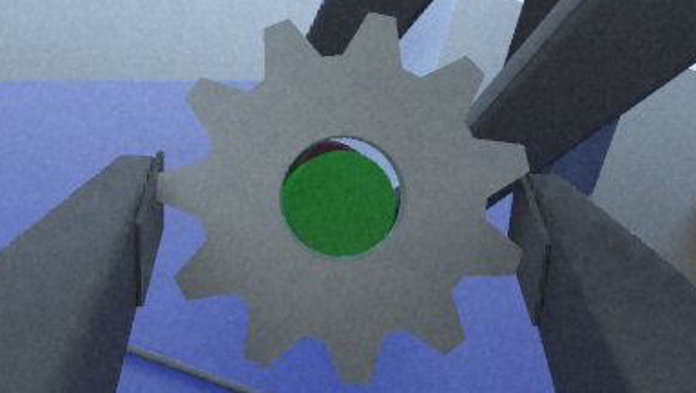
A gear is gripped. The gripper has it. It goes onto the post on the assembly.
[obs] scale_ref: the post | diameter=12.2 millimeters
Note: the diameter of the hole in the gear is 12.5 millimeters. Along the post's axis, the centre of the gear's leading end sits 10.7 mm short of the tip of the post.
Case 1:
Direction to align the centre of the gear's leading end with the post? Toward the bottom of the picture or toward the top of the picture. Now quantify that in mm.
1 mm down

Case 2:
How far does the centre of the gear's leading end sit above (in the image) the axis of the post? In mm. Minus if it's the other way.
+1

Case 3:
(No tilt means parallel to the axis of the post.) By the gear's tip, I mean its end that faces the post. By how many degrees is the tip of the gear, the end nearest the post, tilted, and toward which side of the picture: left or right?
5° to the right

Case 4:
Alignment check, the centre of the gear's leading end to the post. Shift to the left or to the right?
right

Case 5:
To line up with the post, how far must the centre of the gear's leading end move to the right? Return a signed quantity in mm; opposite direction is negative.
+1

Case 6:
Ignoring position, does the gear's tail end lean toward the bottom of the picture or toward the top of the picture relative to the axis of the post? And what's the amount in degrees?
2 degrees down

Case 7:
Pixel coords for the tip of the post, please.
(342,204)

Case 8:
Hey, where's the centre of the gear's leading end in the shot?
(341,197)

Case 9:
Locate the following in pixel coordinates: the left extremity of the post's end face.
(288,204)

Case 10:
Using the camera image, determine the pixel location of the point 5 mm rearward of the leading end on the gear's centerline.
(342,198)

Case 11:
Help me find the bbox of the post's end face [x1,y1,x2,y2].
[288, 150, 395, 258]

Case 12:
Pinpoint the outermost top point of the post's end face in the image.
(342,150)

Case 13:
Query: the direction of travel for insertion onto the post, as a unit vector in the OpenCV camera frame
[-0.07, -0.01, 1.00]

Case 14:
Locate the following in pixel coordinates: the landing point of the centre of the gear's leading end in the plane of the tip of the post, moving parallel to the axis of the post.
(330,199)
